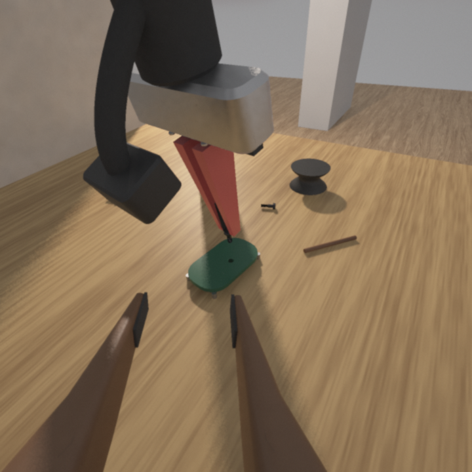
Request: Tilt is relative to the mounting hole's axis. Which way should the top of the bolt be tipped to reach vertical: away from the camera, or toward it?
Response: away

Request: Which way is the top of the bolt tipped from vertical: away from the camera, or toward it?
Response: toward
